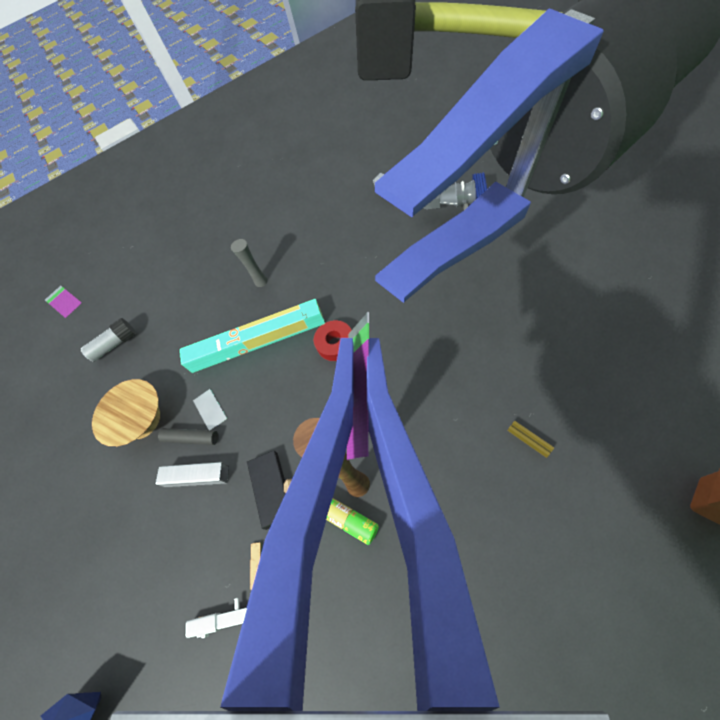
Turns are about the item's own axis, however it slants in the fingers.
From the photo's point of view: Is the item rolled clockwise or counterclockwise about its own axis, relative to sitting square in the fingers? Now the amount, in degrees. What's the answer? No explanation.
clockwise, 18°
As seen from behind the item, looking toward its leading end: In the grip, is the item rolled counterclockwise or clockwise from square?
clockwise
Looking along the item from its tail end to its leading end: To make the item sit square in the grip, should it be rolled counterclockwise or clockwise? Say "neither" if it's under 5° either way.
counterclockwise
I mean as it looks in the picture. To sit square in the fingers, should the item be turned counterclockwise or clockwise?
counterclockwise
